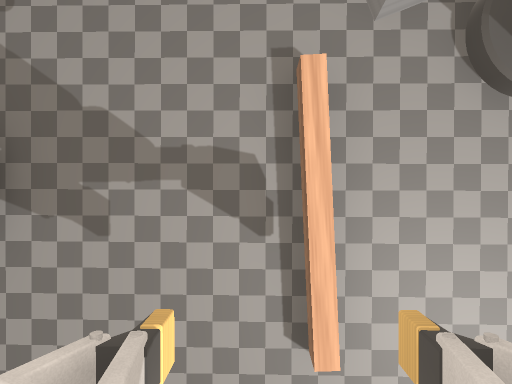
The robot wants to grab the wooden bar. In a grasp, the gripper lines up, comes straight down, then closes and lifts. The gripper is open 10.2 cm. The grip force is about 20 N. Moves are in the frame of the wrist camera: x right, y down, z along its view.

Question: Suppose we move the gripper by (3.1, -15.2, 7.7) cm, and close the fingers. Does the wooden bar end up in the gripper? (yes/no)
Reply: yes

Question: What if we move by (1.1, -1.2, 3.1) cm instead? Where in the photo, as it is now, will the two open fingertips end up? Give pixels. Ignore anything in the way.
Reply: (208, 289) and (393, 289)

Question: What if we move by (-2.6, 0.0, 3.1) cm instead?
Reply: (142, 311) and (326, 311)

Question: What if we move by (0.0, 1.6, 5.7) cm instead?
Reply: (196, 322) and (358, 322)
